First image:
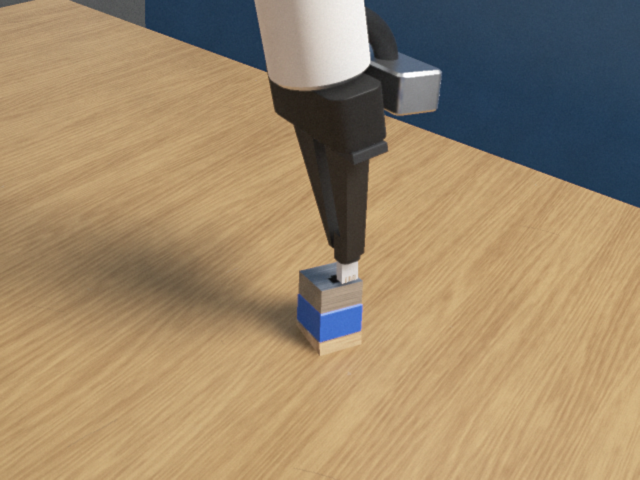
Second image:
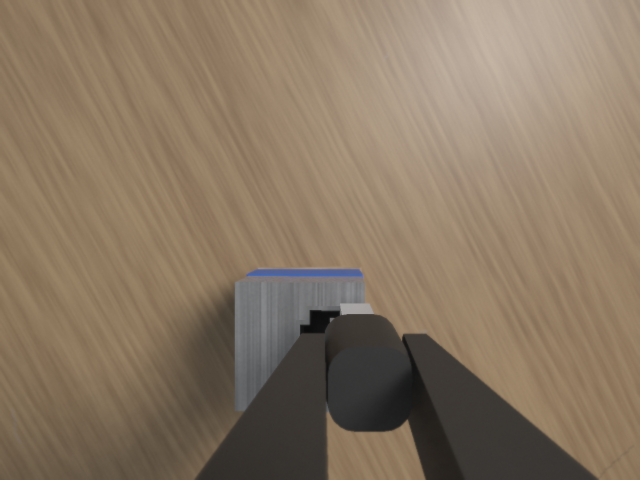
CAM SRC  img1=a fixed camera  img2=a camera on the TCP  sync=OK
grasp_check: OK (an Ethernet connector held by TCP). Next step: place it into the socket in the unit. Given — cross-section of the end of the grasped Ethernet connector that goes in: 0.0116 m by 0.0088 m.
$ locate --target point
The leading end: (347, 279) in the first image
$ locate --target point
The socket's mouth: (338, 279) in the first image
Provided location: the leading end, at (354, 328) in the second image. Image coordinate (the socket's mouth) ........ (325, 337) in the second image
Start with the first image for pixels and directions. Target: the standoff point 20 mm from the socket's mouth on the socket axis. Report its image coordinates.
(339, 250)

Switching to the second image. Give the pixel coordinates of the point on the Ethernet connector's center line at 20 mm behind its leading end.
(362, 359)

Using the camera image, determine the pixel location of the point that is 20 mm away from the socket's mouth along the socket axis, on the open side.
(323, 359)

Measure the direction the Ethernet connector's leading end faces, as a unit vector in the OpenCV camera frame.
[0.00, -0.09, 1.00]

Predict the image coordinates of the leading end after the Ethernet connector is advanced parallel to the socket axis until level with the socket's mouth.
(353, 326)

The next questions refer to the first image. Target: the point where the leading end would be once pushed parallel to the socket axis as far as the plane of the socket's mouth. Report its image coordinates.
(347, 282)

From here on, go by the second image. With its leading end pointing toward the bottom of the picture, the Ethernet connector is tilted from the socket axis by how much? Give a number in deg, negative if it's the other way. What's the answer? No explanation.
-5

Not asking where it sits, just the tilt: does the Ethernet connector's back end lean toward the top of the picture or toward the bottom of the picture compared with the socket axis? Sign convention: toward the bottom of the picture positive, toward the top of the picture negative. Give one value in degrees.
5

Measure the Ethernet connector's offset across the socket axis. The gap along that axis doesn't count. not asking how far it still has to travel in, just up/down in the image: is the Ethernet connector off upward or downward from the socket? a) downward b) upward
b

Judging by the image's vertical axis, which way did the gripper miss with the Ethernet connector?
Up

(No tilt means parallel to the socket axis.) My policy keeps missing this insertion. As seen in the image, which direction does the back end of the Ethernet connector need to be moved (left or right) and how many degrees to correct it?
Left, 2 degrees

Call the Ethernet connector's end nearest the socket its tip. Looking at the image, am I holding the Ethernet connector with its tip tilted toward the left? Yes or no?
Yes

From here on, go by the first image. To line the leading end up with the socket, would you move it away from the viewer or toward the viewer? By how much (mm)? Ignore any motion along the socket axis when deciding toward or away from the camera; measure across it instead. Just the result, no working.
4 mm away

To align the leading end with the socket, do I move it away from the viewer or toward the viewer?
away
